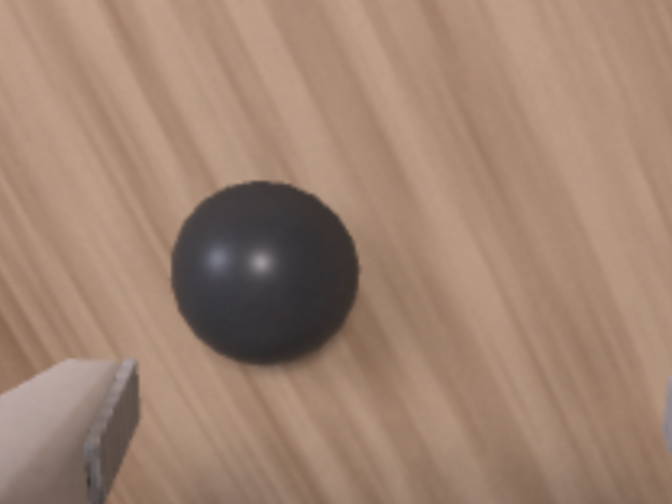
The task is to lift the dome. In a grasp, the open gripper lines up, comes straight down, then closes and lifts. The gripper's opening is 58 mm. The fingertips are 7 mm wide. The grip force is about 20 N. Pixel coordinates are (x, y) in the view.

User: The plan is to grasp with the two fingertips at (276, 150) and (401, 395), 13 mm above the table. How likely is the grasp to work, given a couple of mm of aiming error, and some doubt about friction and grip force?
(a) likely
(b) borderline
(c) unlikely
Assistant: c
